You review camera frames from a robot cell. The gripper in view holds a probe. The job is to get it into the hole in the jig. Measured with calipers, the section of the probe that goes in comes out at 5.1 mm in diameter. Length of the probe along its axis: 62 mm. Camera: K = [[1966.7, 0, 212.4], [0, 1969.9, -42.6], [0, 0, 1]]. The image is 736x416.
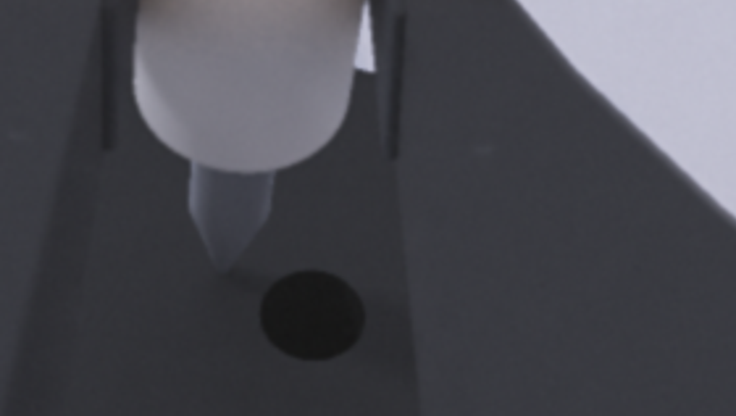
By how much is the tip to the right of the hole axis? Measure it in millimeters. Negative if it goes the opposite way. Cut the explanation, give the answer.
-6.0
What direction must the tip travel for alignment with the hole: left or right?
Right
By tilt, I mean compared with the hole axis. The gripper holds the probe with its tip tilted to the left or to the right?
The tip is tilted to the left.
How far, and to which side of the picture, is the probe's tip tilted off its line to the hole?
3° to the left
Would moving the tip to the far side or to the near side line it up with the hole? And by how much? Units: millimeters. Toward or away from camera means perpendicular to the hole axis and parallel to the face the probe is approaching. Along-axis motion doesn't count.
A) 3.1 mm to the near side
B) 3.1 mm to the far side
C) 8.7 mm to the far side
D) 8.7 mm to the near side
A
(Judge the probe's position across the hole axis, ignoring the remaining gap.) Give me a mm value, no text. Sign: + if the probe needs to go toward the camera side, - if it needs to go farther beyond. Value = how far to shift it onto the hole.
3.1
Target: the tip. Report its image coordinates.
(222, 268)
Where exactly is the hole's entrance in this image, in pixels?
(312, 314)
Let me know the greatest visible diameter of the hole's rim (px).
106
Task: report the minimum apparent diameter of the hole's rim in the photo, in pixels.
91
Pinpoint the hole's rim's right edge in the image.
(365, 317)
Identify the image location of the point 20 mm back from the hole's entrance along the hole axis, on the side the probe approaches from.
(326, 127)
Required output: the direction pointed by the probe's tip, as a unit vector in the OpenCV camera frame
[-0.05, 0.65, 0.76]
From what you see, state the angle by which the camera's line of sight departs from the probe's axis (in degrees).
32
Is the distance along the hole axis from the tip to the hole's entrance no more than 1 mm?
Yes
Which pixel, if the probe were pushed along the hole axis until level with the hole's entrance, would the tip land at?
(222, 270)
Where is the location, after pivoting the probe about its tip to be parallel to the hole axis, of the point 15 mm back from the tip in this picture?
(224, 130)
